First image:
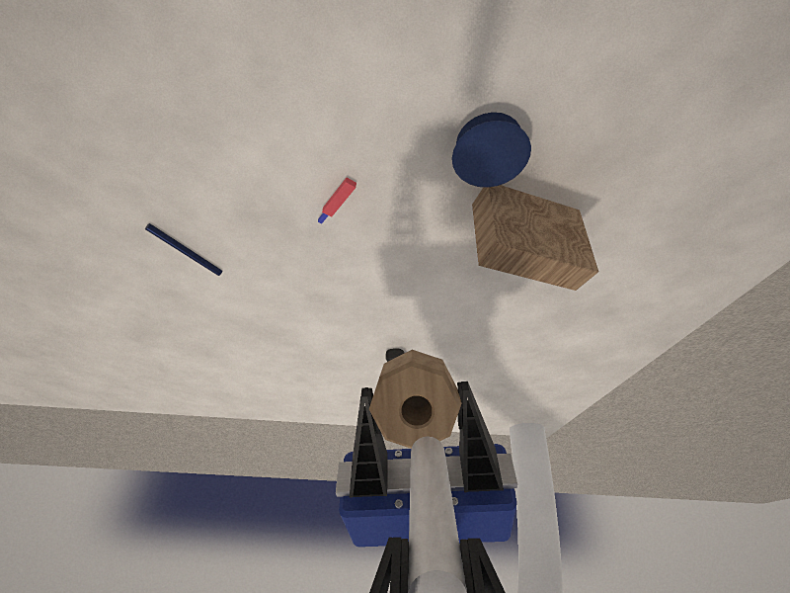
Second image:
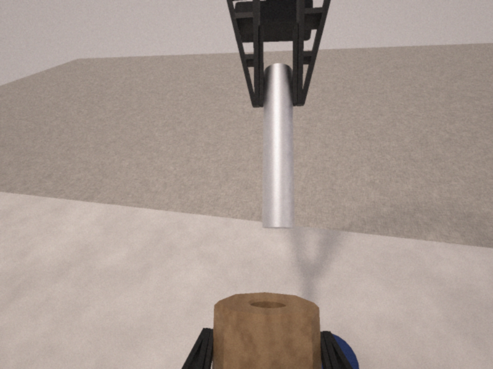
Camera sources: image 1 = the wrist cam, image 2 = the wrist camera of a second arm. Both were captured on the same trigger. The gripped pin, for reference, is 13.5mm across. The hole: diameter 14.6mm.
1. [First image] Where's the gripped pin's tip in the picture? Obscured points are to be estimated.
(427, 452)

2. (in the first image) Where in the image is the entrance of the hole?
(416, 411)

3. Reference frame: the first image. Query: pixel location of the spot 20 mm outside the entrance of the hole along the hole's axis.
(416, 428)

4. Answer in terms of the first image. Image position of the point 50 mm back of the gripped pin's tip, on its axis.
(433, 533)

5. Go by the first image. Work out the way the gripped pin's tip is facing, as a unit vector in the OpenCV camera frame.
[0.05, -0.08, 1.00]

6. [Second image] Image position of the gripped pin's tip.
(278, 227)

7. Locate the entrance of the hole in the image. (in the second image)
(268, 302)

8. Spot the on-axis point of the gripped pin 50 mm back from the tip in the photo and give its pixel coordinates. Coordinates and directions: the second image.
(278, 117)

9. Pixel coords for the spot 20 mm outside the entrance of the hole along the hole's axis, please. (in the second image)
(267, 253)

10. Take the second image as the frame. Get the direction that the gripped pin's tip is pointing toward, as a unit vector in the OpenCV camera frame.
[-0.02, 0.98, -0.22]

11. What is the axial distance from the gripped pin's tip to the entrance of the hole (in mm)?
30.5 mm

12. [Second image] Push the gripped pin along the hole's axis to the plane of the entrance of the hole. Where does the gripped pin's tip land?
(279, 306)

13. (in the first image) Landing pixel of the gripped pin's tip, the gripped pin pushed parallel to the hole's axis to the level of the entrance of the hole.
(426, 422)

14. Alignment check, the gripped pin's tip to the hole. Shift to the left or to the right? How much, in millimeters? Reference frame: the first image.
left, 4.6 mm

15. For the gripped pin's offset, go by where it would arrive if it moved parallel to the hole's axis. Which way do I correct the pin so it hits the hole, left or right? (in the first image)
left

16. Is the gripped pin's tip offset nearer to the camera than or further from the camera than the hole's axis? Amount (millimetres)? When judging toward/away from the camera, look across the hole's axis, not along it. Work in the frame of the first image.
further, 5.4 mm

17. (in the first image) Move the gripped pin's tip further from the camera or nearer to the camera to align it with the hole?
nearer

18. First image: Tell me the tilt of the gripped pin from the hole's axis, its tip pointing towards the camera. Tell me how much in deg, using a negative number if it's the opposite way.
-1

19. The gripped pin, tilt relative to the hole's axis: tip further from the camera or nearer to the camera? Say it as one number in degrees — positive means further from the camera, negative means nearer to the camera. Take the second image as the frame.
-1

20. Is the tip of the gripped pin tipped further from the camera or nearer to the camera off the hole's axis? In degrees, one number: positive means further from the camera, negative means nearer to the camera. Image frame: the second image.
-1
